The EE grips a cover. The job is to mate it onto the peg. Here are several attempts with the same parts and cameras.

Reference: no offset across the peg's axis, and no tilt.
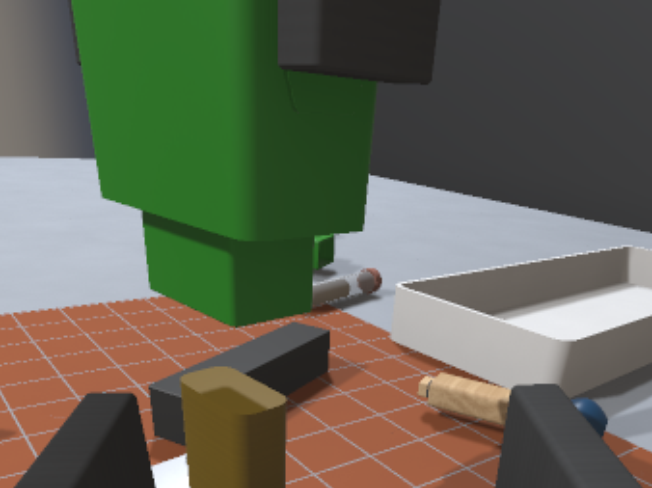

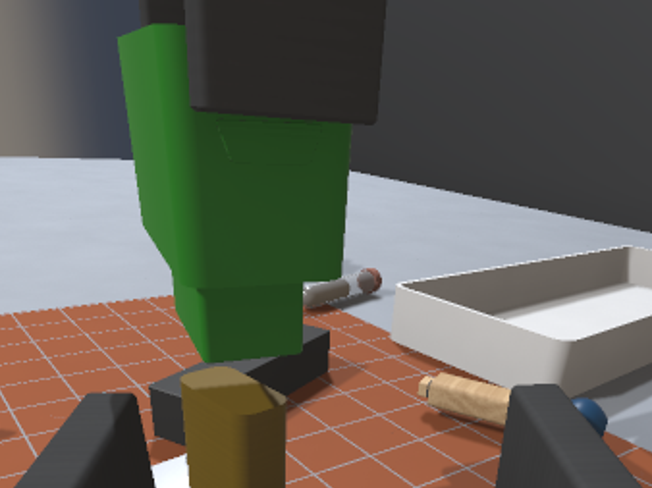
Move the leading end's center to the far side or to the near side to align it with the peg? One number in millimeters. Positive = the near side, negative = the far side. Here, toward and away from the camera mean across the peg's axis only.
-1.7

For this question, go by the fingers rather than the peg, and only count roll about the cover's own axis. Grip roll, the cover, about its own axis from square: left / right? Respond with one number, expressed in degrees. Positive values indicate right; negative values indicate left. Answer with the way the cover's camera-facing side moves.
2

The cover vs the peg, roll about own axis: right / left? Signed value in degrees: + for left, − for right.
21

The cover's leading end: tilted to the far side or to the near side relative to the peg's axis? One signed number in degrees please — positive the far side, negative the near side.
2

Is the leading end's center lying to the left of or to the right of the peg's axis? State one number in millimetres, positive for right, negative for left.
1.0

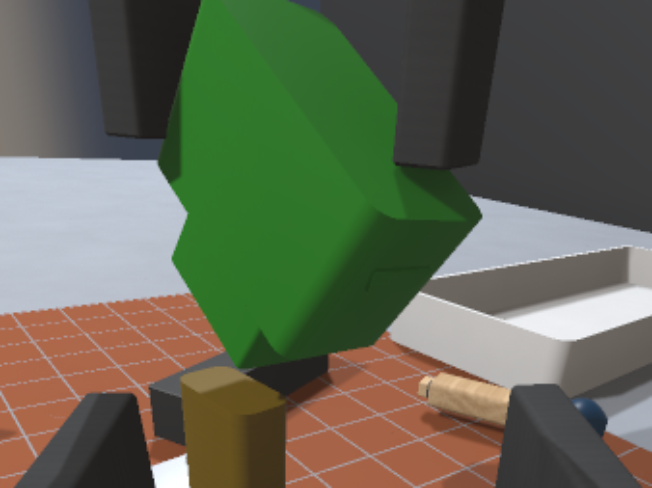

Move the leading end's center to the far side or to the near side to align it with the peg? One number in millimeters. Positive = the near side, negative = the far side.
8.2

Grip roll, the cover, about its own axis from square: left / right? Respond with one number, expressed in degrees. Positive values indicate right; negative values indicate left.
-26

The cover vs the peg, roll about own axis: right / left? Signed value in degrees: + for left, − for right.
0

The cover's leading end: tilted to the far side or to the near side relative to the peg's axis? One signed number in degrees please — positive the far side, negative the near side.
27

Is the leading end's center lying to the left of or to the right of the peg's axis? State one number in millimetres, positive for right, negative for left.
2.2

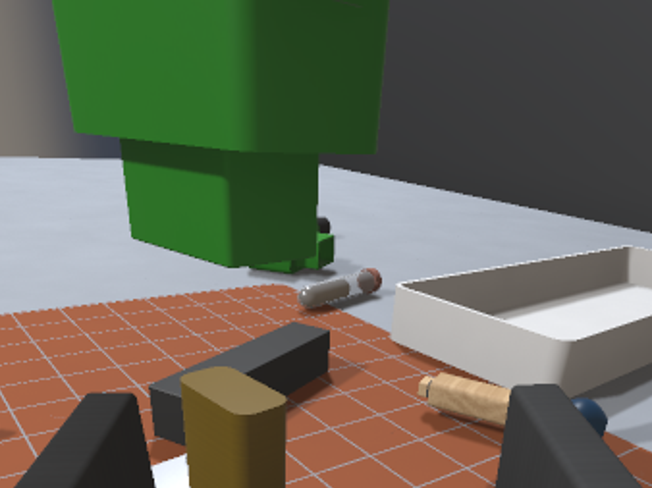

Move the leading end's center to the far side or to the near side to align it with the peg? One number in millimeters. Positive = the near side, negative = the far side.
-8.4

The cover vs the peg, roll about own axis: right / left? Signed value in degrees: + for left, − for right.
-2

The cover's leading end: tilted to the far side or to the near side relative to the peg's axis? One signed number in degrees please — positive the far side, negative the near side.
-1

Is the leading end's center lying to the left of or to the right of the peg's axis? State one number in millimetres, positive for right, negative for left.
-0.9

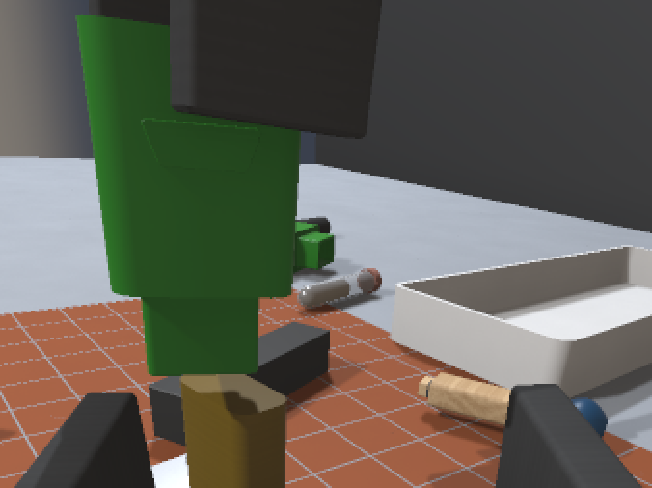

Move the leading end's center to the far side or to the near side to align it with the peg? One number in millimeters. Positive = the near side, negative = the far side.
-6.5

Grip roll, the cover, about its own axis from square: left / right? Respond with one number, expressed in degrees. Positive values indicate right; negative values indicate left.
-11

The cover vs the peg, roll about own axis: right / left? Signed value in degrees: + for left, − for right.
28

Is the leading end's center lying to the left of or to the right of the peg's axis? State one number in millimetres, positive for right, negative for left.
-6.2

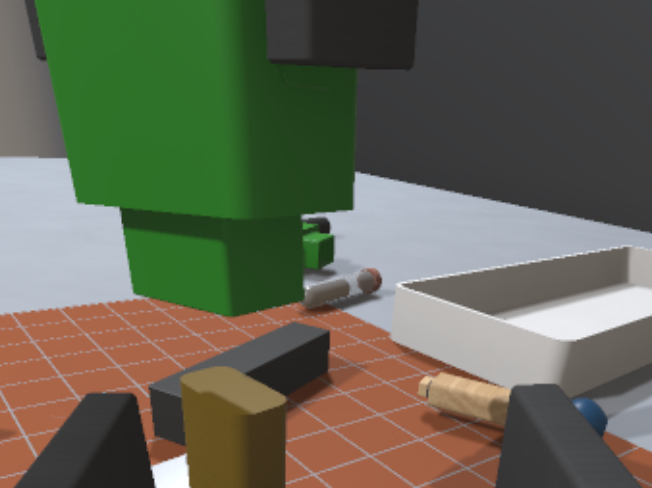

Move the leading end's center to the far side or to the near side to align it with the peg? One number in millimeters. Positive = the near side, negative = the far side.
-2.1

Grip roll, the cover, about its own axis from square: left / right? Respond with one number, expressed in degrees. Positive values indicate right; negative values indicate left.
0

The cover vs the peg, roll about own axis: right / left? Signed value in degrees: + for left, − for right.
-6

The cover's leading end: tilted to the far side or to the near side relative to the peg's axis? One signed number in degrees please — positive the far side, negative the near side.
-4

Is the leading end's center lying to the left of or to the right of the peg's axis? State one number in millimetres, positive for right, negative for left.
-2.1

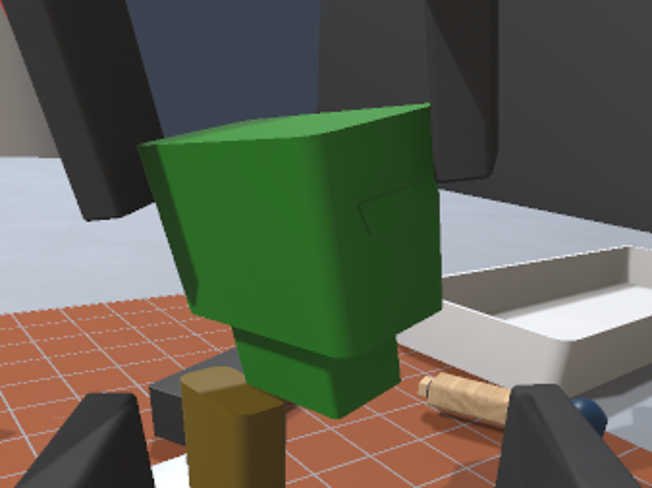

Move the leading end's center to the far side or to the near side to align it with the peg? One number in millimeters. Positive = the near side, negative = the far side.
-3.4

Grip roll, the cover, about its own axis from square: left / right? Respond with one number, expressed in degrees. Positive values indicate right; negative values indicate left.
-32

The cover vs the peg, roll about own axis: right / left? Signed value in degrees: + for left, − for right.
0

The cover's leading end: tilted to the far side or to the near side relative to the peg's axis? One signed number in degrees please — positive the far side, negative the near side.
2

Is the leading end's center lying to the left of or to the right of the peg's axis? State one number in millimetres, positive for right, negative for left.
18.6

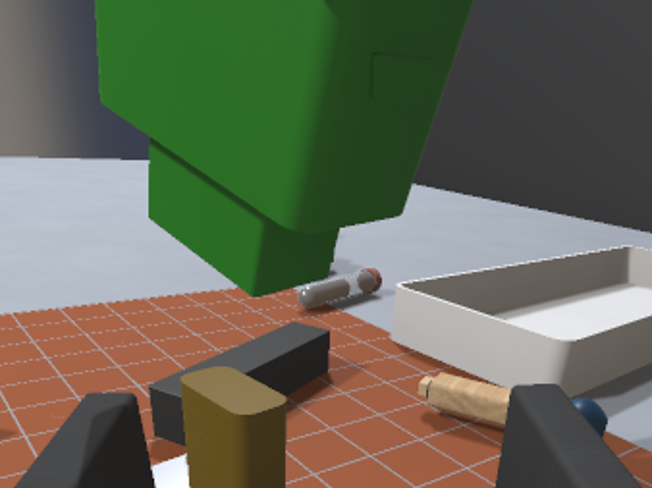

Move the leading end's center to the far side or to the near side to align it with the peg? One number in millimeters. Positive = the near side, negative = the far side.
-4.2

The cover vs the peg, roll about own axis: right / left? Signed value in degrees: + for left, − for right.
-5

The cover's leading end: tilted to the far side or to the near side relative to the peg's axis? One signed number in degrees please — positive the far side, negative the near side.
15

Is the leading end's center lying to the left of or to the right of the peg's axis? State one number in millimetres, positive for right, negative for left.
2.1
